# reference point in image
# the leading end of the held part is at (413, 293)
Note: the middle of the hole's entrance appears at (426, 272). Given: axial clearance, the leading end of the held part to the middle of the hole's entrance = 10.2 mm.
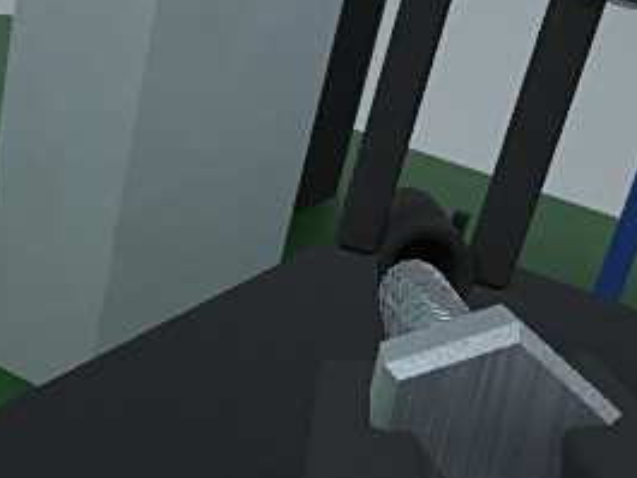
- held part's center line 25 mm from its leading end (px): (422, 315)
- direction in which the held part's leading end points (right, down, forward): [-0.03, -0.06, 1.00]
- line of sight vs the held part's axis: 11 degrees
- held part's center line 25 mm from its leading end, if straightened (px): (422, 327)
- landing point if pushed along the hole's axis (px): (409, 282)
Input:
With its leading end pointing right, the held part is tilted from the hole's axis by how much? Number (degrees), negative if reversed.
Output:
0
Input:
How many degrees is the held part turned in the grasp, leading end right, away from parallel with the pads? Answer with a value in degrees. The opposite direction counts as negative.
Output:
0
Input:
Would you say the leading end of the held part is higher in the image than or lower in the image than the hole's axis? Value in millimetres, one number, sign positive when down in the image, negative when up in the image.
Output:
2
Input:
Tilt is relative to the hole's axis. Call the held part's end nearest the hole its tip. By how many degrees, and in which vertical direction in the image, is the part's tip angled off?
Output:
6° down
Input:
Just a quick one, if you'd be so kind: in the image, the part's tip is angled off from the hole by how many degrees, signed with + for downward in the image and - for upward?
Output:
+6°
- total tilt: 6 degrees
